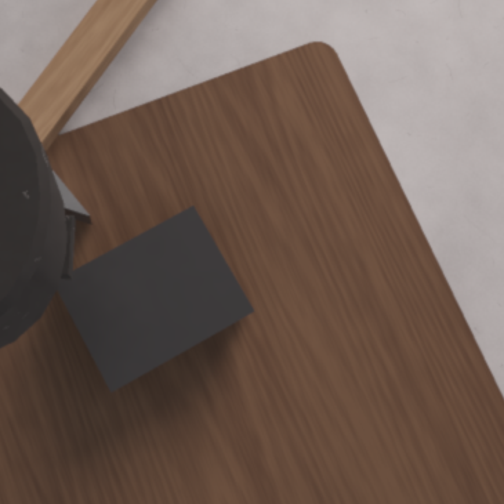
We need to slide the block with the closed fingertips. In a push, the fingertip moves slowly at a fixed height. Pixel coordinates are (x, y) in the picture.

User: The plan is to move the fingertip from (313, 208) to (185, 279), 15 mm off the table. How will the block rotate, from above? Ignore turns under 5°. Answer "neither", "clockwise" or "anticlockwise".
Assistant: neither
